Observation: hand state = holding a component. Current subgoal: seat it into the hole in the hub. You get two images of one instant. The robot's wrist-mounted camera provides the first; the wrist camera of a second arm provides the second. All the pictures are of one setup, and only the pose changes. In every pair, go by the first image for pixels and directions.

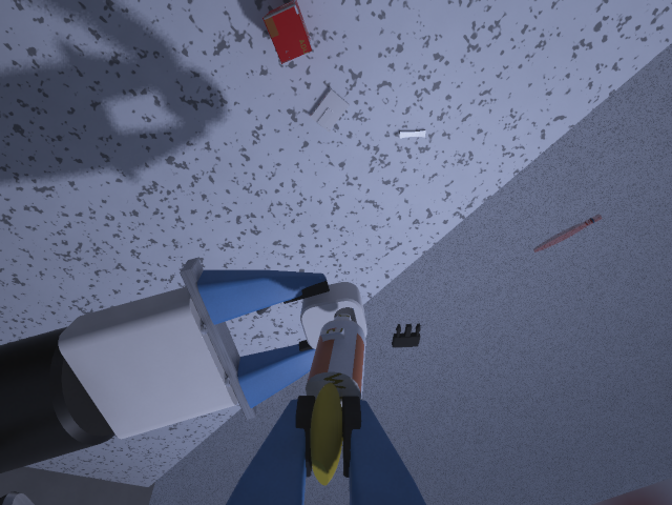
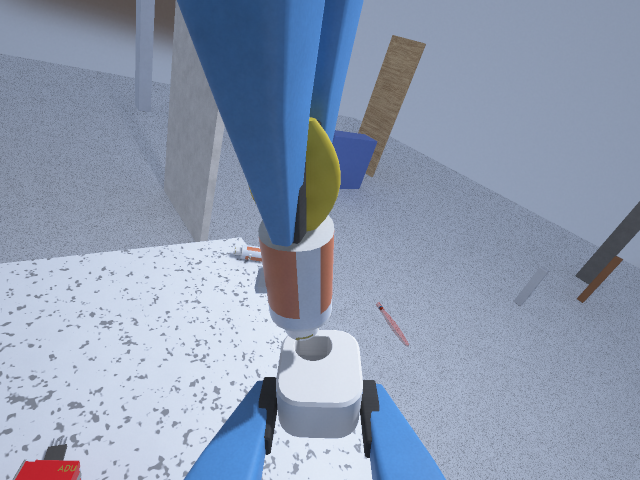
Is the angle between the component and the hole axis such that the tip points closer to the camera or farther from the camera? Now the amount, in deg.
0°
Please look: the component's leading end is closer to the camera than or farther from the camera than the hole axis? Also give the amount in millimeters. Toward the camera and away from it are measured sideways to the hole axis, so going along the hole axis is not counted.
closer, 3.8 mm
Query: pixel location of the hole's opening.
[347, 319]
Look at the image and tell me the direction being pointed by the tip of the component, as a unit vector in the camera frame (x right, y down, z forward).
[0.12, -0.40, 0.91]

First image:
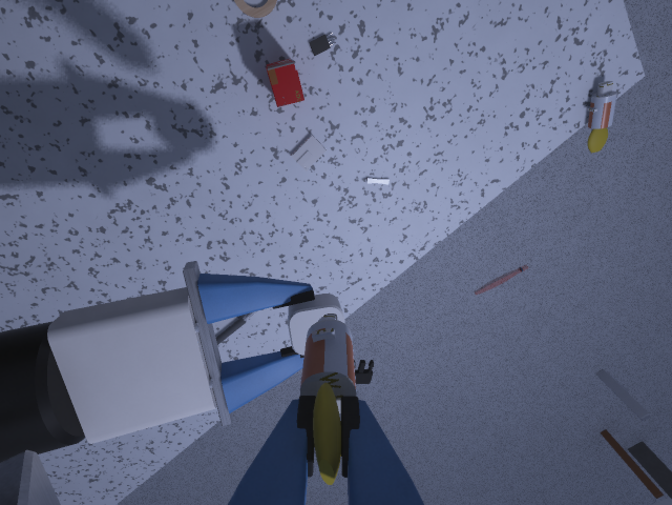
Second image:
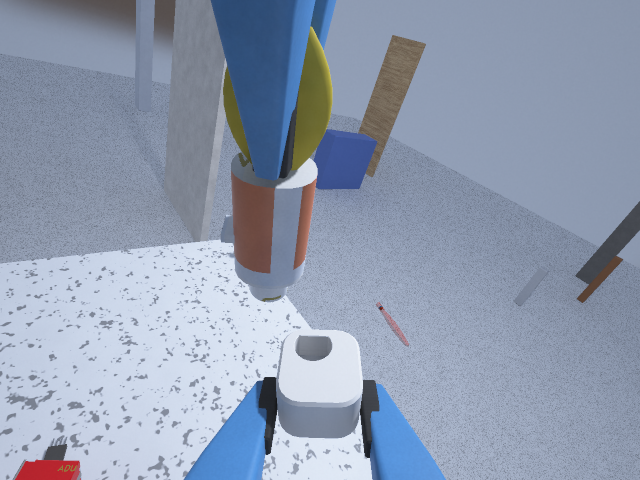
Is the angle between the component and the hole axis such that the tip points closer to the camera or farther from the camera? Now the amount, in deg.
closer, 6°
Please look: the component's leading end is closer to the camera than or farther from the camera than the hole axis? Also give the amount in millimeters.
closer, 14.5 mm
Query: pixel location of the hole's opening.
[330, 324]
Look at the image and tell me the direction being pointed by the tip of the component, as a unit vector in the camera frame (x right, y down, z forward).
[0.00, -0.39, 0.92]

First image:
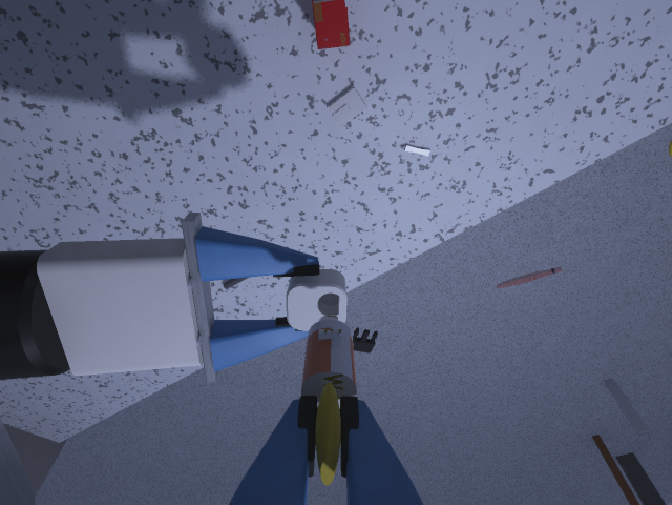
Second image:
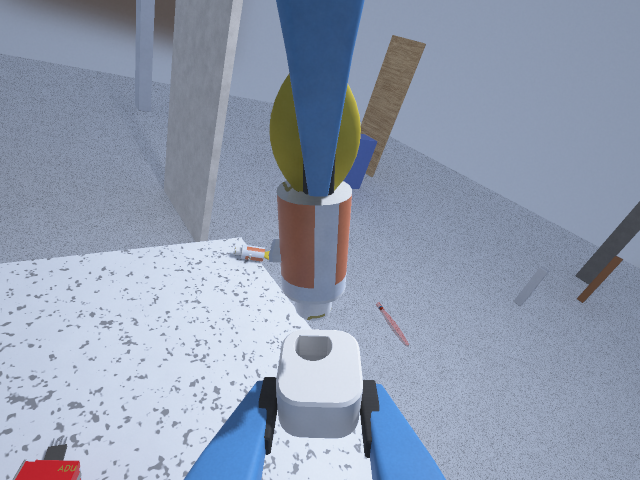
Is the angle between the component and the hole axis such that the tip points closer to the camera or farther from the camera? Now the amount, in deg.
0°
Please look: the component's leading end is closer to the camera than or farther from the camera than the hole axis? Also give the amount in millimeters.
0.0 mm
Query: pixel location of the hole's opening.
[330, 304]
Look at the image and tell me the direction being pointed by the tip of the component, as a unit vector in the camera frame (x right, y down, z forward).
[0.00, -0.39, 0.92]

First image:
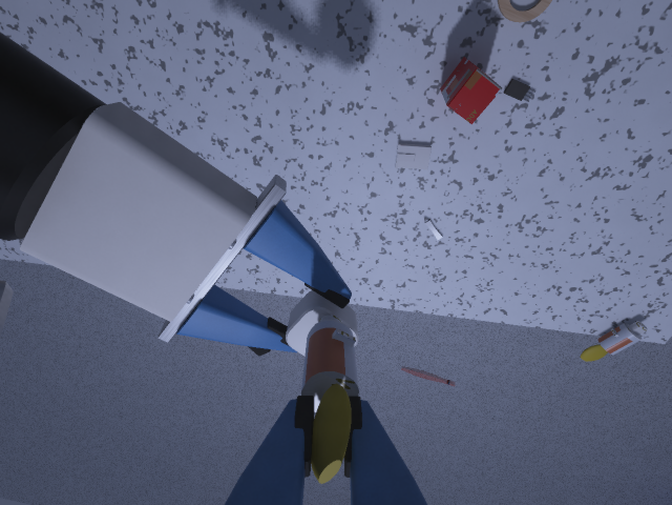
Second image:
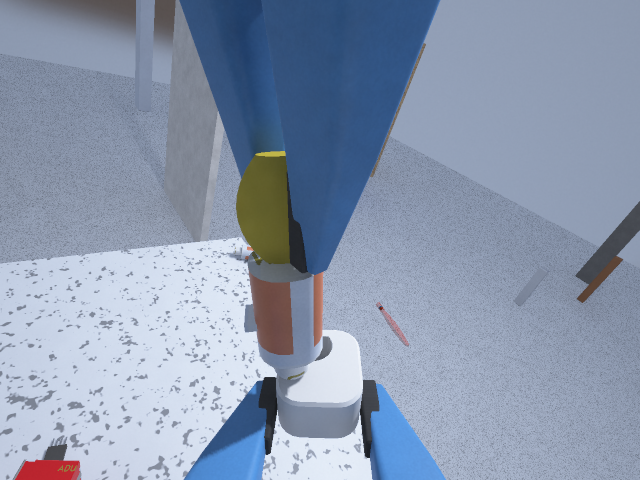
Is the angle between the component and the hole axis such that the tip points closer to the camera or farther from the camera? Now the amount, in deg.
0°
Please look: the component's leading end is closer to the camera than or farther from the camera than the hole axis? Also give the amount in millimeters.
closer, 11.8 mm
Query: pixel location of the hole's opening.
[337, 343]
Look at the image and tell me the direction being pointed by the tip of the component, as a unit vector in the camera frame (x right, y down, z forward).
[-0.01, -0.38, 0.92]
